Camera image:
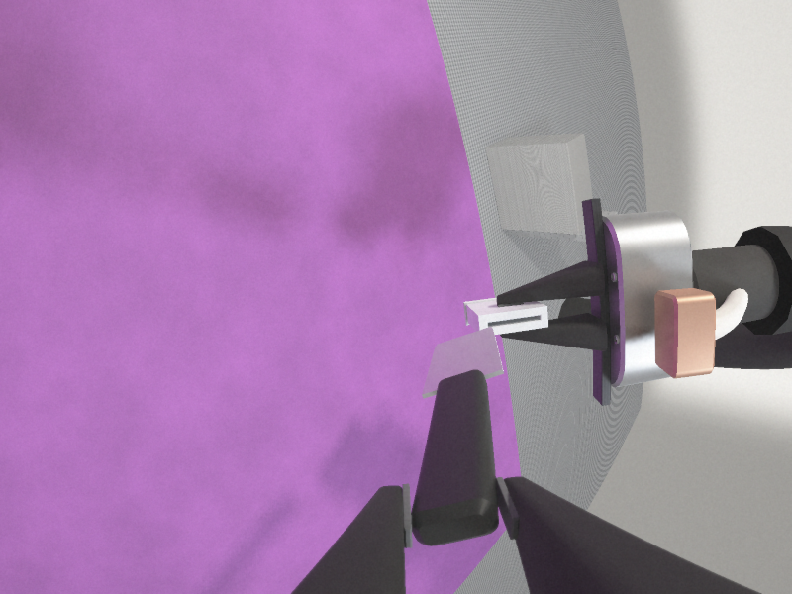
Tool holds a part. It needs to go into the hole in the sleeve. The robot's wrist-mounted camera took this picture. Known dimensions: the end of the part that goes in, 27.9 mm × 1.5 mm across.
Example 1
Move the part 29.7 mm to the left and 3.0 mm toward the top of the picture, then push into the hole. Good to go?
No. That move goes the wrong way. Swing the part's rear end 9° to the right, pivoting on its tip. Roll it 13° clockwise, as seen from its rear end. Shift the part 29.7 mm to the right and 3.0 mm toward the top of the picture. Then push it straight in.
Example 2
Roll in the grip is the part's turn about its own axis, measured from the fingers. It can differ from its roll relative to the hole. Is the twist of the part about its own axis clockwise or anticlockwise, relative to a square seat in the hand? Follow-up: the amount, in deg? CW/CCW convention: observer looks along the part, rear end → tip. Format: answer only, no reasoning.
Anticlockwise, 18°
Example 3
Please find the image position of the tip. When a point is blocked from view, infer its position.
x=464, y=336
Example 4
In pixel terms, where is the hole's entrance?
x=514, y=321
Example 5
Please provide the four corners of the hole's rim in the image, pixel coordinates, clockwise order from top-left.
x=487, y=322, x=540, y=315, x=540, y=319, x=487, y=327
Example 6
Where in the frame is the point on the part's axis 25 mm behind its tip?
x=463, y=351
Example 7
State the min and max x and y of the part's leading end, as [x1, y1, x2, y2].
[437, 326, 491, 345]
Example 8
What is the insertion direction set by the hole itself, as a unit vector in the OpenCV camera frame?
[0.00, -0.13, 0.99]
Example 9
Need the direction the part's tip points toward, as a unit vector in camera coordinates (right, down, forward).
[0.16, -0.16, 0.97]
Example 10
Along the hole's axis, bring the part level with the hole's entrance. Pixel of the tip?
x=458, y=327
